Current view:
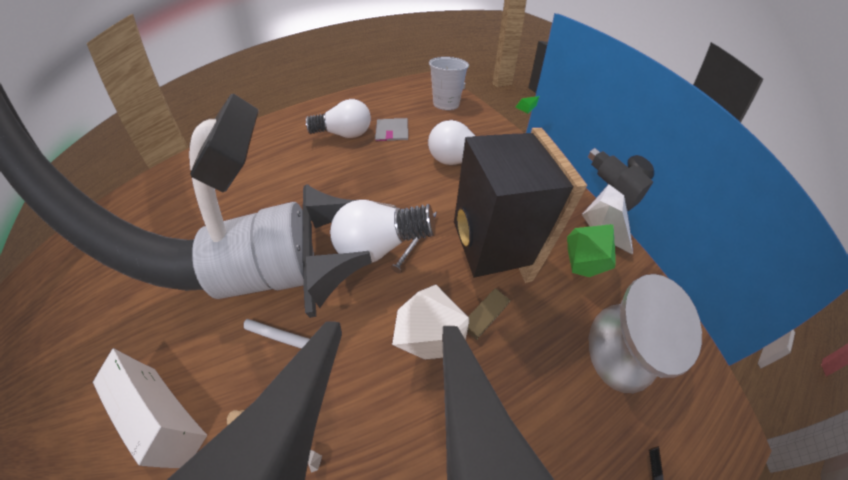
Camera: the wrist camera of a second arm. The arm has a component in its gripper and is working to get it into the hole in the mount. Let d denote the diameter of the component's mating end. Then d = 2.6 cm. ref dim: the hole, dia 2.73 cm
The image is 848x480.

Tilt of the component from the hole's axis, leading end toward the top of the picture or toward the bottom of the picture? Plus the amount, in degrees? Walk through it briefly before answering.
Leading end at (432, 220)
50 mm back along its center line: (370, 230)
If it were straight, that would be at (365, 230)
The difference has a component of 0.1 px toward the bottom of the picture
At about 1.31 px/mm, that's 0.1 / 1.31 = 0.1 mm
Its rear end leans asin(0.1 / 50) = 0° that way
=> 0 degrees
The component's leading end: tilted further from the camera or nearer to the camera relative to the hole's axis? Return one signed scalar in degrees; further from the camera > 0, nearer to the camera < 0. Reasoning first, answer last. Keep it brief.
If it were straight, the component would be seen about 80° from end-on
It's seen about 99° from end-on
Its rear end leans 99 - 80 = 19° further from the camera, so its leading end points nearer to the camera
=> -19
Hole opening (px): (463, 227)
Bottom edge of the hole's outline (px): (465, 245)
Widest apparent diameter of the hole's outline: 37 px
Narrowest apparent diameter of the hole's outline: 10 px
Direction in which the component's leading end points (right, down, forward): [0.97, -0.15, -0.19]
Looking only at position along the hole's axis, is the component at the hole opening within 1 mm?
No
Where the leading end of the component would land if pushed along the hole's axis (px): (458, 215)
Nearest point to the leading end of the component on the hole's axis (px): (435, 232)
